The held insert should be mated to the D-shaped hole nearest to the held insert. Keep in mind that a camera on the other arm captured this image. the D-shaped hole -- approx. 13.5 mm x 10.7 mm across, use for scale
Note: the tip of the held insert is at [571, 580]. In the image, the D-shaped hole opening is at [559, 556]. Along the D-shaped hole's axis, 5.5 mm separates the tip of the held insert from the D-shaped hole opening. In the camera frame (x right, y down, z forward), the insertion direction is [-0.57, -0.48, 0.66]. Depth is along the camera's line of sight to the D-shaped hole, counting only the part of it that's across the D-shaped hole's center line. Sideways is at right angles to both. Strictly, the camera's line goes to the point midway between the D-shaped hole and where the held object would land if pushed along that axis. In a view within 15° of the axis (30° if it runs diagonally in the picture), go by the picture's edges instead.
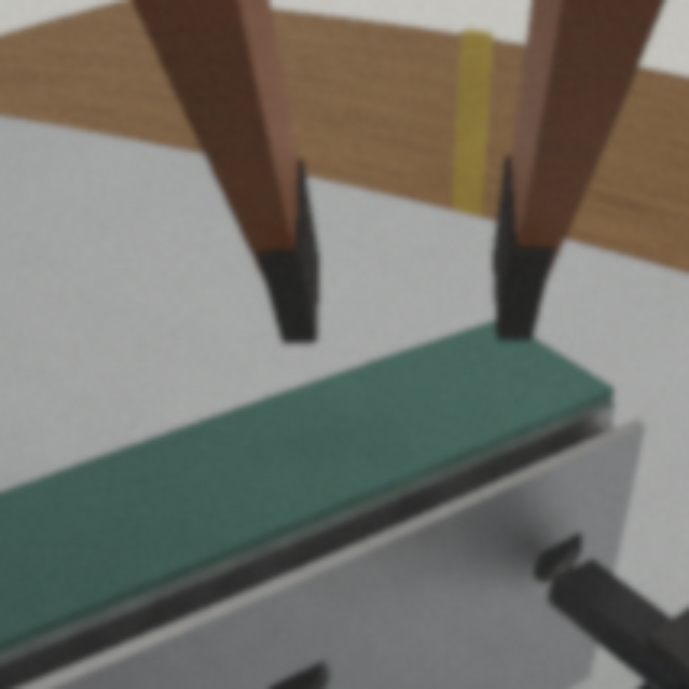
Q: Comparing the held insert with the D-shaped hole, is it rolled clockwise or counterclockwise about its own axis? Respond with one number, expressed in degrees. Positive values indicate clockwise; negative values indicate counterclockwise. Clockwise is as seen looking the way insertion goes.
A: +3
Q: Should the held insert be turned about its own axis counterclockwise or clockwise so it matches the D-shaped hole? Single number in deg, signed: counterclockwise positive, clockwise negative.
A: +3
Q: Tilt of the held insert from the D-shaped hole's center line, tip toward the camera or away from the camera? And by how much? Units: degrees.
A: away, 1°
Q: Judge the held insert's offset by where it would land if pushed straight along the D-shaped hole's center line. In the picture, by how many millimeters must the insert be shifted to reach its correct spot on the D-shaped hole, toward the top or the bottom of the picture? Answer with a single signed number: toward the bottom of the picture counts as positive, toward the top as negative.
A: -2.4 mm
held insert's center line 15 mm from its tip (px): [622, 621]
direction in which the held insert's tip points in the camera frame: [-0.58, -0.46, 0.68]
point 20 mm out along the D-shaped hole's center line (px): [626, 611]
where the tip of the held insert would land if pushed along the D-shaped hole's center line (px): [553, 566]
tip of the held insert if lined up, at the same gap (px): [577, 571]
